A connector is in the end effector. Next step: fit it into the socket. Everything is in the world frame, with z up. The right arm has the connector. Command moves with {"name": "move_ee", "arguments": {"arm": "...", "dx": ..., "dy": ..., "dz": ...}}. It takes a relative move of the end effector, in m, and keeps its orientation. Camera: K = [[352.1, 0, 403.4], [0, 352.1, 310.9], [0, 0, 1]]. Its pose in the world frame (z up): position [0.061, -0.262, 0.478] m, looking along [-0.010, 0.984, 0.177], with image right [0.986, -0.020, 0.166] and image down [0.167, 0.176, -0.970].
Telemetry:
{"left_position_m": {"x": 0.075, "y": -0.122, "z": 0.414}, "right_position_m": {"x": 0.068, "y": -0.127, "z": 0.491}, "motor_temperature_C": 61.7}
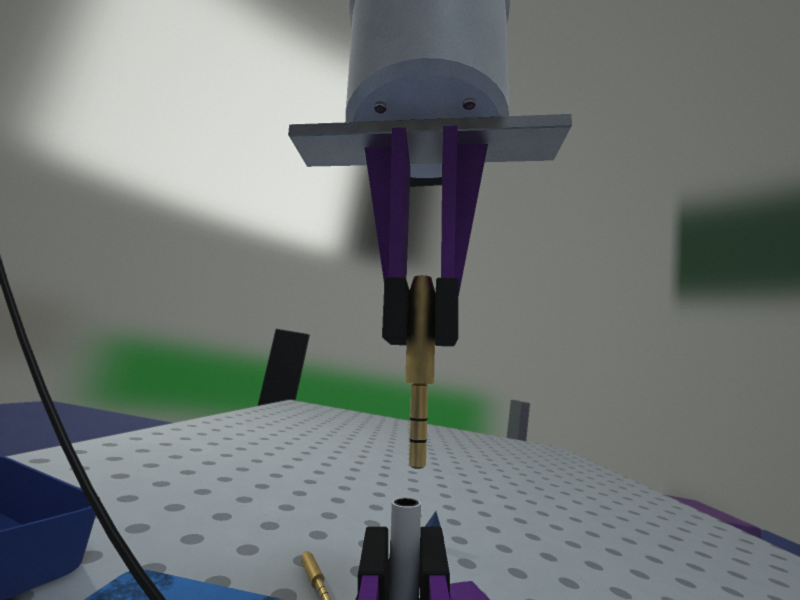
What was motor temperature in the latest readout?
61.7 C

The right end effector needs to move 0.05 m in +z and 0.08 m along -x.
{"name": "move_ee", "arguments": {"arm": "right", "dx": -0.080, "dy": 0.000, "dz": 0.050}}

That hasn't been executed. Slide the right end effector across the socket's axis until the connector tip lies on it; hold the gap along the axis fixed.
{"name": "move_ee", "arguments": {"arm": "right", "dx": -0.004, "dy": -0.002, "dz": 0.000}}
